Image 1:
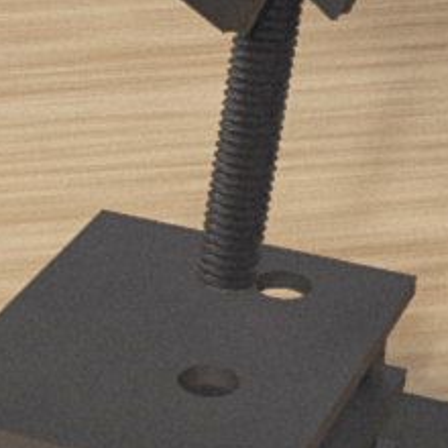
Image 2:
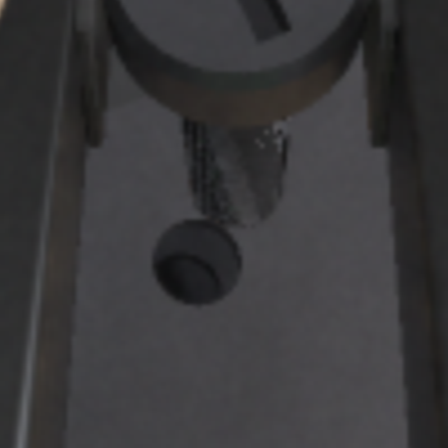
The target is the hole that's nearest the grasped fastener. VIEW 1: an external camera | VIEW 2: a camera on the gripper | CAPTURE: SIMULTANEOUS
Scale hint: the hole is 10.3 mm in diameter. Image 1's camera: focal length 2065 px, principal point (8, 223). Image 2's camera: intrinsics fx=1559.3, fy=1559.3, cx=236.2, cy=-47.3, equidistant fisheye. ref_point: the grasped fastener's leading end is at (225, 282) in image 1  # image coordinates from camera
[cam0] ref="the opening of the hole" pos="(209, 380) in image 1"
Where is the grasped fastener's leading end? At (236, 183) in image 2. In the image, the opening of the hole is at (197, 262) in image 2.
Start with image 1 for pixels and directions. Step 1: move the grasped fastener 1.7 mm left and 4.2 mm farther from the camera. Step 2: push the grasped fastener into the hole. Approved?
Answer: No. Swing the grasped fastener's rear end 5° left and 5° closer to the camera, pivoting on its bottom. Then make that move, and push it straight in.
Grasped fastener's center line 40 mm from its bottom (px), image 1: (265, 38)
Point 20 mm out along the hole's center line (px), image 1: (215, 271)
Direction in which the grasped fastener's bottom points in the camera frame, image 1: [-0.11, 0.92, 0.37]
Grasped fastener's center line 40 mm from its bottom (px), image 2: (236, 49)
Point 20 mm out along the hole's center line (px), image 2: (216, 222)
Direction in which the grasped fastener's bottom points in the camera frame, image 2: [0.00, 0.40, 0.92]
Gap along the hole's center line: 20.4 mm
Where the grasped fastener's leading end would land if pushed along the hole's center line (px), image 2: (214, 228)
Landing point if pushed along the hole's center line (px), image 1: (218, 394)
